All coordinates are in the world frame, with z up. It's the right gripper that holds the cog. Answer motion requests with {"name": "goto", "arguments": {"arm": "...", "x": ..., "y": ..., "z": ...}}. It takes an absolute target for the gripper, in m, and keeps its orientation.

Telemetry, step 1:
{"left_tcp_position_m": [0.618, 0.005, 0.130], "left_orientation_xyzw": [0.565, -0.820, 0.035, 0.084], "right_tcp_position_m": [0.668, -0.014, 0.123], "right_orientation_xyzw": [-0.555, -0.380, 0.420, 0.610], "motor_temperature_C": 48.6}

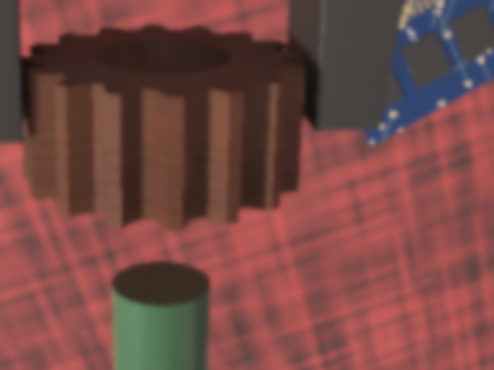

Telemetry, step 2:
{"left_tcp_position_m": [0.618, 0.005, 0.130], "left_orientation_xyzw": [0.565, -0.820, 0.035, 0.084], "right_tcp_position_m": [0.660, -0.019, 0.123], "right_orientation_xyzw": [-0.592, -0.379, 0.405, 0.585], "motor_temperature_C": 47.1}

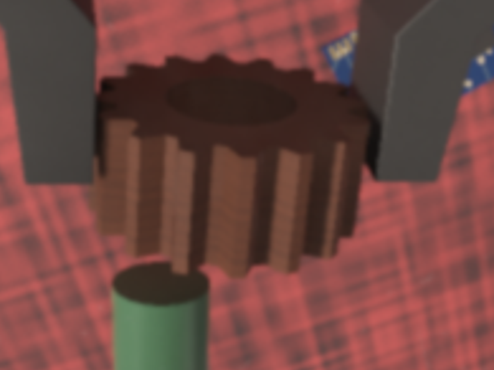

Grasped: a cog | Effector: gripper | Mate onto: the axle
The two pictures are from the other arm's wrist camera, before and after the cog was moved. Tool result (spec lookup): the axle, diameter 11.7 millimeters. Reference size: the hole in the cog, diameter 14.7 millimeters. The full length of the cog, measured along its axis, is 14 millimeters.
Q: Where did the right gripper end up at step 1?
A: [0.668, -0.014, 0.123]
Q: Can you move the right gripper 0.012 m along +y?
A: {"name": "goto", "arguments": {"arm": "right", "x": 0.660, "y": -0.007, "z": 0.123}}
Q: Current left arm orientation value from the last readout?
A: [0.565, -0.820, 0.035, 0.084]
